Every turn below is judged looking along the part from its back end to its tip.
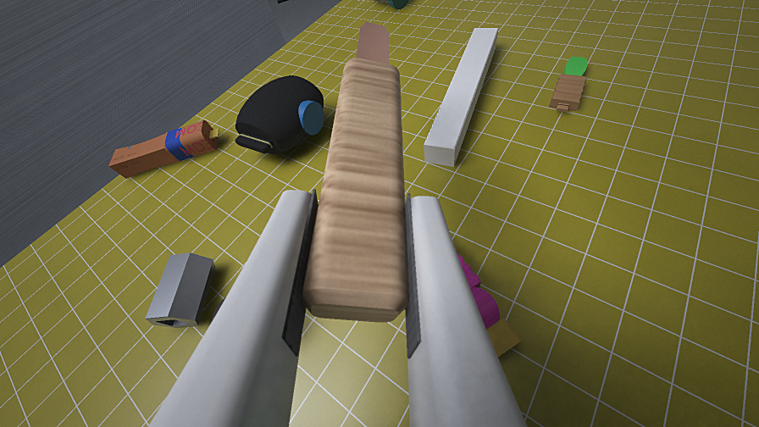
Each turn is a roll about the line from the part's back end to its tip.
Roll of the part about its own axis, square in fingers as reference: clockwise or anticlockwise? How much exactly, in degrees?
7° clockwise
